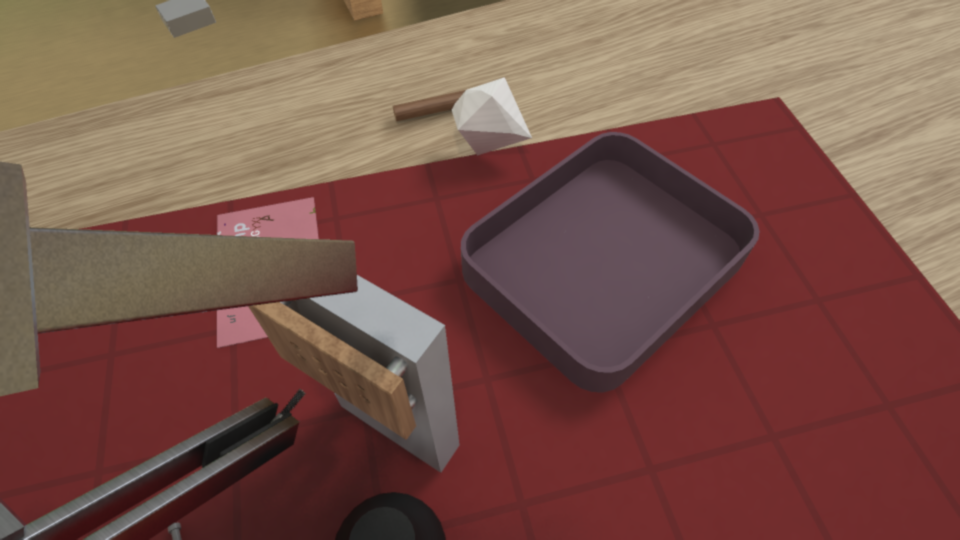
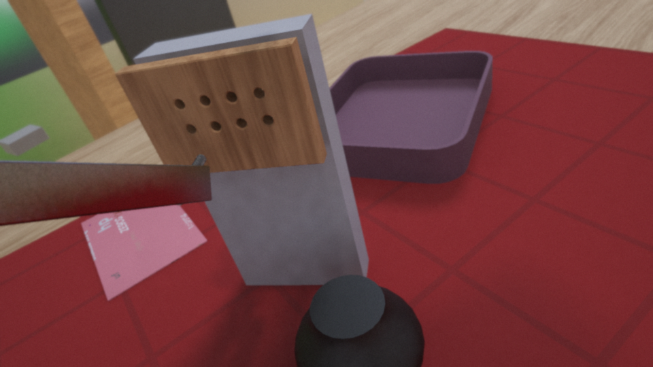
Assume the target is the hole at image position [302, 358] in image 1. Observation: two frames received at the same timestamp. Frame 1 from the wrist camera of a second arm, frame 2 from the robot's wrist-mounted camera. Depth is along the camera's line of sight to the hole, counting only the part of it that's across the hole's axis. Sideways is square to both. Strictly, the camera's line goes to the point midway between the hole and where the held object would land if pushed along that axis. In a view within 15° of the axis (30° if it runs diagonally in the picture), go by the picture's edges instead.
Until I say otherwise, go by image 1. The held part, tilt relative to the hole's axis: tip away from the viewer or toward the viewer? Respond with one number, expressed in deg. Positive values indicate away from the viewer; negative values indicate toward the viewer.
-4
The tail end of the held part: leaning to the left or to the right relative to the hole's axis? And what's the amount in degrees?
right, 1°
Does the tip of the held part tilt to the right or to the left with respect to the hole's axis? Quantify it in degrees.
left, 1°
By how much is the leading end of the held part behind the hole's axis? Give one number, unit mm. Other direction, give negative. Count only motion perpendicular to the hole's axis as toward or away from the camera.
3.2
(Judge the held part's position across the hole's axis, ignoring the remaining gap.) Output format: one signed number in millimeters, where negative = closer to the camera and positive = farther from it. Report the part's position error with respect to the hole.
3.2
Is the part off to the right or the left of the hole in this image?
The right
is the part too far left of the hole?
no
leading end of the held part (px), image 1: (302, 391)
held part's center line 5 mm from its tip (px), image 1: (292, 403)
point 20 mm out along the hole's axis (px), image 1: (257, 408)
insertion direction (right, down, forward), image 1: [0.54, -0.70, 0.47]
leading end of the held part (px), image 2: (202, 157)
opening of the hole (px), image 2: (190, 129)
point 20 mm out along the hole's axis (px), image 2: (159, 167)
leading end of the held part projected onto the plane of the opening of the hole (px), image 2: (211, 145)
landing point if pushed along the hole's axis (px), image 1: (317, 373)
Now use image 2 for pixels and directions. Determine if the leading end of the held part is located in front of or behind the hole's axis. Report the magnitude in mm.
0.0 mm
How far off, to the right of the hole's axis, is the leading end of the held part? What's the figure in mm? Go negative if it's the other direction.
7.6
